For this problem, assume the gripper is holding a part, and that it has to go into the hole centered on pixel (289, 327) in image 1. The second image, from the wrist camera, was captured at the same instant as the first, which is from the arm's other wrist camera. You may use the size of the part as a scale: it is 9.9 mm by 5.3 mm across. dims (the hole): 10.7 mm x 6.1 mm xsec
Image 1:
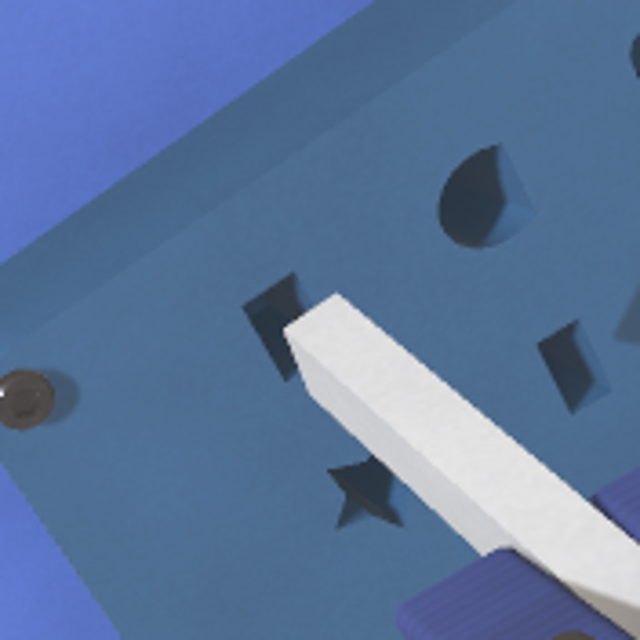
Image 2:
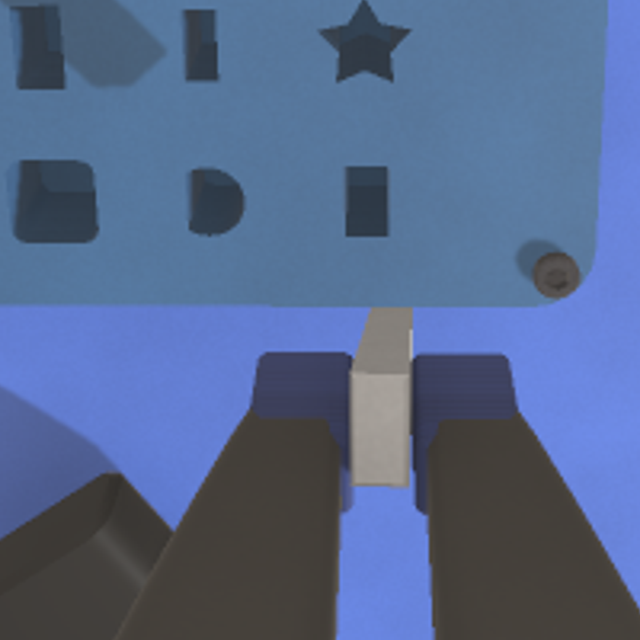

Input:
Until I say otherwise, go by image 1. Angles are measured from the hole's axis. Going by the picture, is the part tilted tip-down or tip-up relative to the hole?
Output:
tip-up

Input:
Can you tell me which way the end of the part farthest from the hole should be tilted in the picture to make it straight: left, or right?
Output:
Left

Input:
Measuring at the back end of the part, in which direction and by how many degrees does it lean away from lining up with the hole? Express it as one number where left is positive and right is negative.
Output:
-14°

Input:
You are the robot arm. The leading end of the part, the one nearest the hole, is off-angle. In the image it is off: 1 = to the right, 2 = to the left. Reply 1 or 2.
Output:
2

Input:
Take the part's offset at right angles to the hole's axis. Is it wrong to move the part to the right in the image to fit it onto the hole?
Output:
No

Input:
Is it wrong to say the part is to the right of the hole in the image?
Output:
Yes

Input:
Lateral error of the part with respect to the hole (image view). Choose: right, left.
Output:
Left

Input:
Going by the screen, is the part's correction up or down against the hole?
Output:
The correction is down on the screen.
